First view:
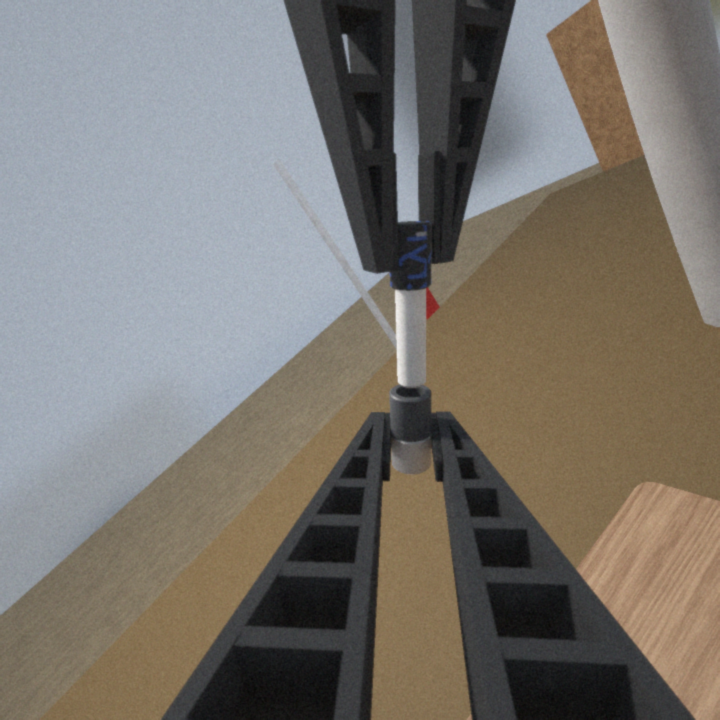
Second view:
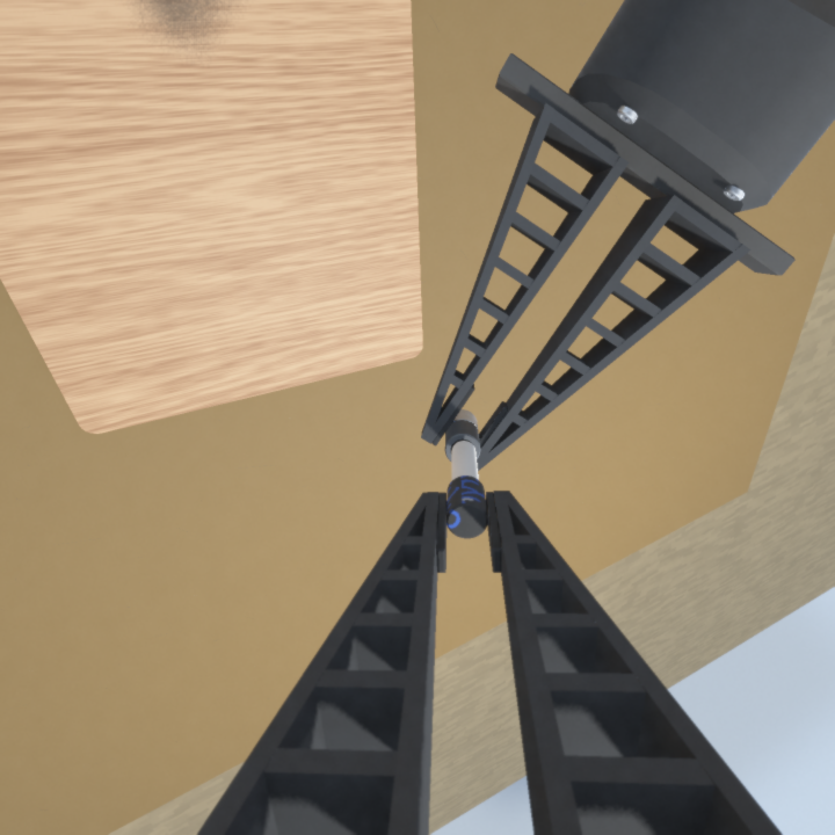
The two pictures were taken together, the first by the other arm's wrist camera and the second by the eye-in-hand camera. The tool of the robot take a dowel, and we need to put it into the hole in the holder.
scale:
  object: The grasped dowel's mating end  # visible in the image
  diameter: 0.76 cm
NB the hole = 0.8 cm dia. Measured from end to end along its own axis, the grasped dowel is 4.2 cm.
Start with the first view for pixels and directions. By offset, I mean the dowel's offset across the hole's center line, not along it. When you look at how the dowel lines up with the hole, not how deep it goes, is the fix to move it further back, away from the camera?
Yes
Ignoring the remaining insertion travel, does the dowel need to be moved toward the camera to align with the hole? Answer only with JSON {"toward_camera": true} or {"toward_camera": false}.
{"toward_camera": false}
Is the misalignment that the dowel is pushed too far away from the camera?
No
